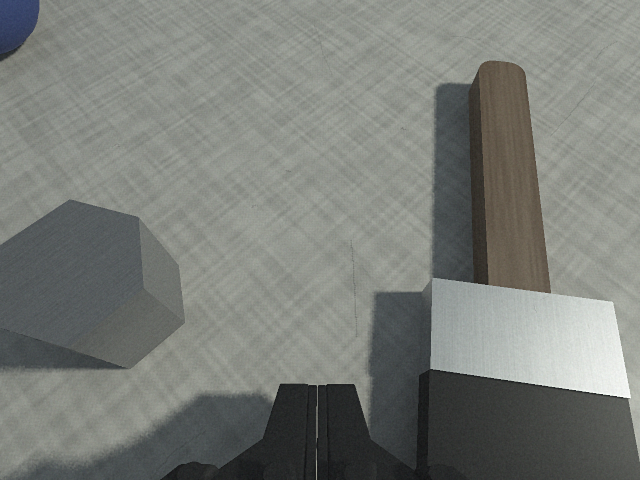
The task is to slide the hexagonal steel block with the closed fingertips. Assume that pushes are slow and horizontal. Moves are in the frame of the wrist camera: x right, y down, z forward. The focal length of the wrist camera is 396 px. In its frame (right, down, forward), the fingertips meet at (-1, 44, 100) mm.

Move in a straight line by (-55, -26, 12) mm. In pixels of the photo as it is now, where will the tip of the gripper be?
(122, 303)

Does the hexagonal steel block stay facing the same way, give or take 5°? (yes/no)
yes
